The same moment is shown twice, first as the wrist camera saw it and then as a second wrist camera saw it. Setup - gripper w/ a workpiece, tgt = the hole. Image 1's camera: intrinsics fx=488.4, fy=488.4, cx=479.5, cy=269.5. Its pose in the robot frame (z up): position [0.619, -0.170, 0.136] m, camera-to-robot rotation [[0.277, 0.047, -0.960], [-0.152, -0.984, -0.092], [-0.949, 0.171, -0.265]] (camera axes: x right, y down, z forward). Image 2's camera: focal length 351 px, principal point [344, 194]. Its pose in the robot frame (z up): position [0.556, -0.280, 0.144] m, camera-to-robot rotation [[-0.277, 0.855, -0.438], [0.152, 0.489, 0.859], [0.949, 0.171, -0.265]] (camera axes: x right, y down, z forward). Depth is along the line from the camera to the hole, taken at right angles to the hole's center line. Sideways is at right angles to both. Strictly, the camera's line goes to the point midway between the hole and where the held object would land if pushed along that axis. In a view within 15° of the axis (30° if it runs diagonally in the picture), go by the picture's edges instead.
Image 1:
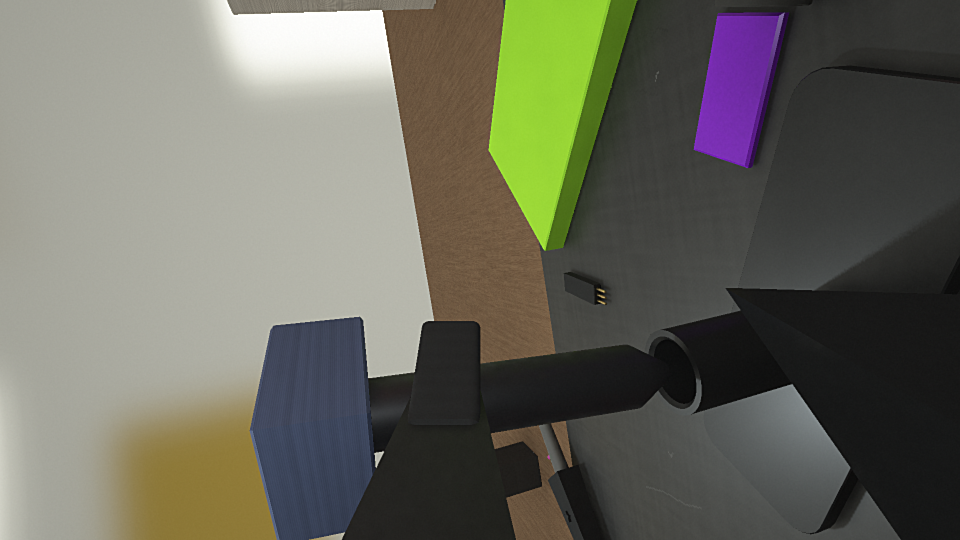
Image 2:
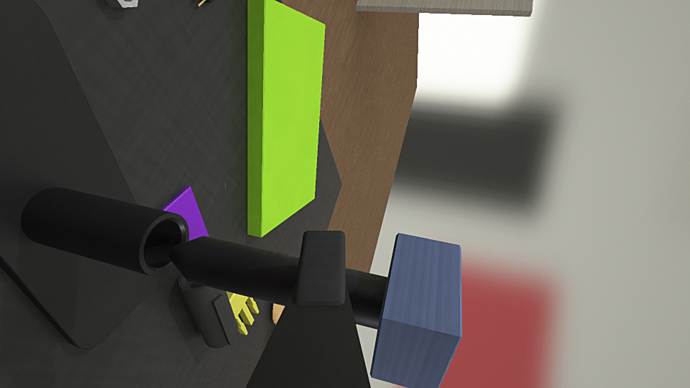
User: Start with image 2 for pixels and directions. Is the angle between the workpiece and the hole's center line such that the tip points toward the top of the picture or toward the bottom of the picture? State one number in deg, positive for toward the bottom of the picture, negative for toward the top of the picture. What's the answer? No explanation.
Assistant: 1

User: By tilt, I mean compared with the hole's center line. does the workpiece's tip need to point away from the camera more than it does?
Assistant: yes

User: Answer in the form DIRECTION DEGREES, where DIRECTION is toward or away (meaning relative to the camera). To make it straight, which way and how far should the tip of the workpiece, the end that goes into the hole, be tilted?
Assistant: away 5

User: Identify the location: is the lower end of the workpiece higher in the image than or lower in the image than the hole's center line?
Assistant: lower

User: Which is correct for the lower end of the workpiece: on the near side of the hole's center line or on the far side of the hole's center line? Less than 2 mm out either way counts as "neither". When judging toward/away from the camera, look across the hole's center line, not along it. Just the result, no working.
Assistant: neither
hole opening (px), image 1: [670, 372]
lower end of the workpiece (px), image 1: [663, 371]
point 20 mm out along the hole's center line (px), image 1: [577, 397]
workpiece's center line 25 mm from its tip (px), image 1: [538, 389]
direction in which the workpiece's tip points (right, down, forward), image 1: [0.97, -0.08, 0.24]
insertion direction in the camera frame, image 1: [0.95, -0.17, 0.27]
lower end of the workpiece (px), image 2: [173, 253]
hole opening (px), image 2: [166, 244]
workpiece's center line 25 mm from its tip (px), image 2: [265, 274]
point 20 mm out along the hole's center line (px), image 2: [234, 262]
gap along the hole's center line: 2.4 mm
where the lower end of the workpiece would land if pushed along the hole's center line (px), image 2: [166, 251]
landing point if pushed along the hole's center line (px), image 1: [674, 368]
